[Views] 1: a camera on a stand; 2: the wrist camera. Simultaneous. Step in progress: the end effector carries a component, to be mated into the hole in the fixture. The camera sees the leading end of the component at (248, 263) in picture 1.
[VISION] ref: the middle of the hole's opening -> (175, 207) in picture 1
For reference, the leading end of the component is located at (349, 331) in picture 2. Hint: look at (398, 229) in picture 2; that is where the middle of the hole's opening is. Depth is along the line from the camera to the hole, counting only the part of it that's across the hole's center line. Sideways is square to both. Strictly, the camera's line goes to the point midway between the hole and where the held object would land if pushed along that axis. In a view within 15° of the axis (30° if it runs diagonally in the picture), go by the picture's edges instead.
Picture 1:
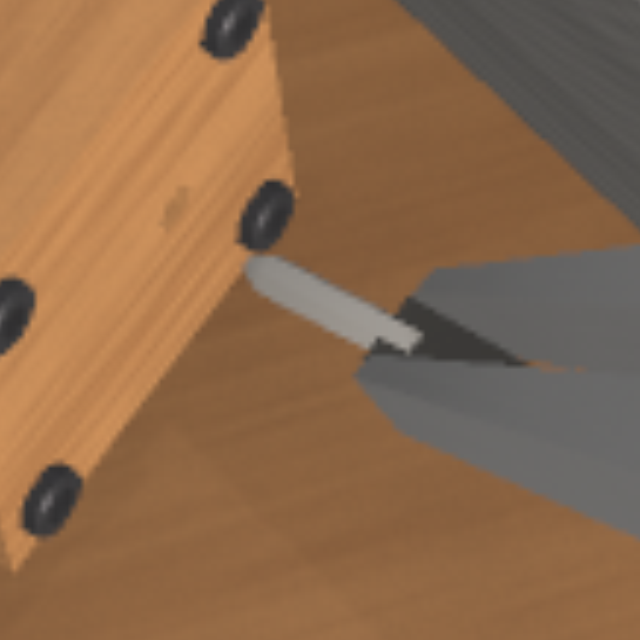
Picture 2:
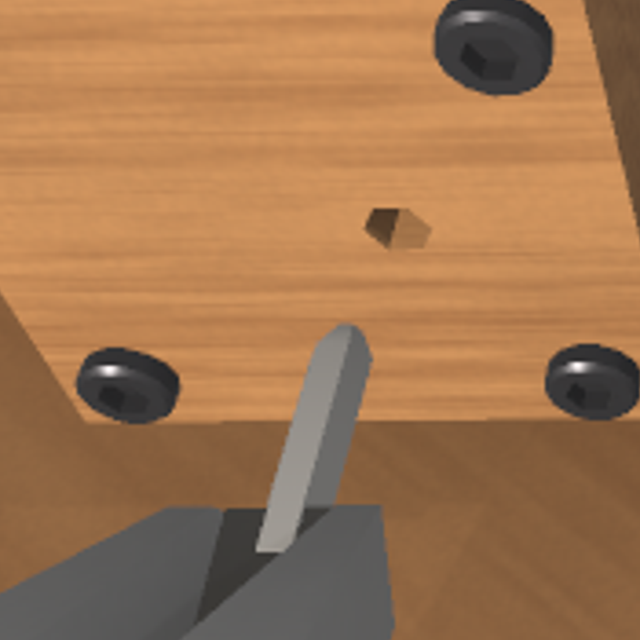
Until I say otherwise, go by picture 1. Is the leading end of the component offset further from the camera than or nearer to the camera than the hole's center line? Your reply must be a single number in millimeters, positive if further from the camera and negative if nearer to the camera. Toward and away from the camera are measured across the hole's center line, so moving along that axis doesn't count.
0

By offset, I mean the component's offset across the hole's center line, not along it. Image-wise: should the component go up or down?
Up

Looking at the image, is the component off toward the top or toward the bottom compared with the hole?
It's off toward the bottom of the image.

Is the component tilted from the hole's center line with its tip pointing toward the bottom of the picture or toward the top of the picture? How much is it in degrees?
0.0°

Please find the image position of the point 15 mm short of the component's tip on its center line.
(396, 340)

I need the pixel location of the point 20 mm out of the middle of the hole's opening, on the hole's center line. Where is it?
(371, 309)

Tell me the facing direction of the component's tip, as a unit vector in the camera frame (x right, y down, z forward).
[-0.86, -0.44, 0.26]

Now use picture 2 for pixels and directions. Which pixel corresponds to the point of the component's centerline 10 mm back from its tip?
(312, 463)

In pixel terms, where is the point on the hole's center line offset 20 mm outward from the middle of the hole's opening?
(328, 484)

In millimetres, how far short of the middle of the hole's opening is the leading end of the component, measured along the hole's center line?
8 mm

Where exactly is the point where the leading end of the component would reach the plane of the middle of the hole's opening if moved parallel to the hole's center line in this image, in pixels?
(377, 232)

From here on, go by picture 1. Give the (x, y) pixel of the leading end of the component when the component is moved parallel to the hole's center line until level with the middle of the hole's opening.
(166, 220)
